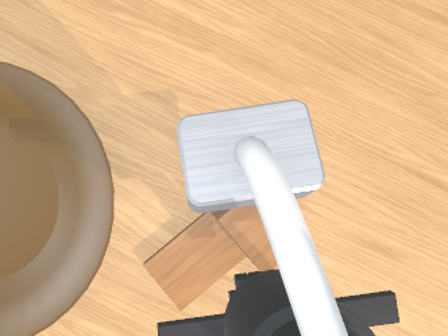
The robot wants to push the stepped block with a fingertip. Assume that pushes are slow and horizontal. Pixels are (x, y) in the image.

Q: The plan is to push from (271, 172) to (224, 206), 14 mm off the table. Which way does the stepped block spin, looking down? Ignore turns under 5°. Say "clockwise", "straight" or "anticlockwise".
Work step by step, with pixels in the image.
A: In the image, it goes mostly left.
The center of mass is at (236, 232). Projected to the push's height, it's at (233, 229).
The push's line passes above the center of mass.
Pushing left, above the center of mass, turns it counterclockwise.
Answer: anticlockwise
